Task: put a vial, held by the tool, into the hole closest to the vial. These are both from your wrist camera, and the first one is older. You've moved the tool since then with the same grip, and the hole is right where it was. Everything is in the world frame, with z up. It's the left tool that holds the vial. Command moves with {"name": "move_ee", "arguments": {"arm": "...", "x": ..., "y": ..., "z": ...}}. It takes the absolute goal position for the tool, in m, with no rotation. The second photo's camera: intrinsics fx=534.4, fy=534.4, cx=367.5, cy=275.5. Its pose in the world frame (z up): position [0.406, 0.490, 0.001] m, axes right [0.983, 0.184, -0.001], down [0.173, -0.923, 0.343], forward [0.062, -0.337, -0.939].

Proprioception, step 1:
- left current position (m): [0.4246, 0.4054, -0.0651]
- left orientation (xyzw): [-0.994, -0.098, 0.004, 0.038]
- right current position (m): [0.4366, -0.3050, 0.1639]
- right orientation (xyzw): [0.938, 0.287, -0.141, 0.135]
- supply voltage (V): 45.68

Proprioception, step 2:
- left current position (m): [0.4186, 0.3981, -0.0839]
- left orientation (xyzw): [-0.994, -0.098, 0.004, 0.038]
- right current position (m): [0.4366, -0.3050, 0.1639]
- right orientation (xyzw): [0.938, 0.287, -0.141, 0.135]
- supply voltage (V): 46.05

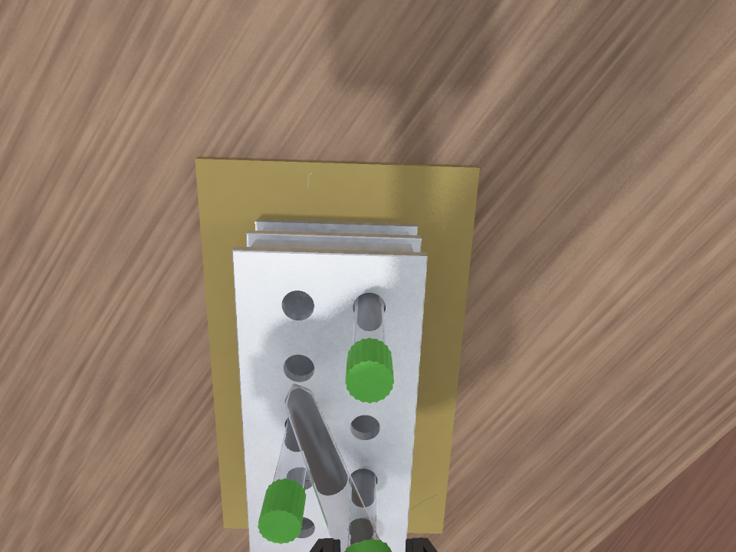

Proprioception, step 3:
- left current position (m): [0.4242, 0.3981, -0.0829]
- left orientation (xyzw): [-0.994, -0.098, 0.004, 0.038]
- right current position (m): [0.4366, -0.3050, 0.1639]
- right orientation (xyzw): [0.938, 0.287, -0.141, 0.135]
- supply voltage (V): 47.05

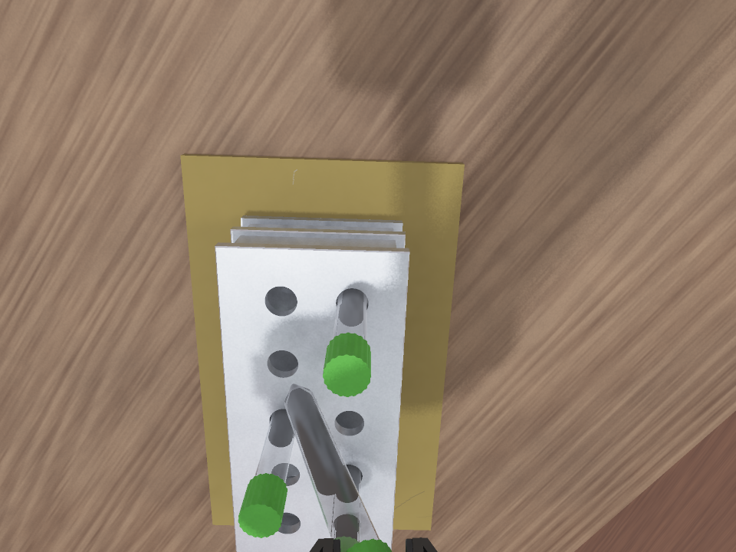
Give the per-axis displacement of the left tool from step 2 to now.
[0.0056, 0.0000, 0.0010]

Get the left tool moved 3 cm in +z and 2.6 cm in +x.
{"name": "move_ee", "arguments": {"arm": "left", "x": 0.4502, "y": 0.3981, "z": -0.0529}}

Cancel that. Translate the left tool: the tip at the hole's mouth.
{"name": "move_ee", "arguments": {"arm": "left", "x": 0.4187, "y": 0.3990, "z": -0.0941}}
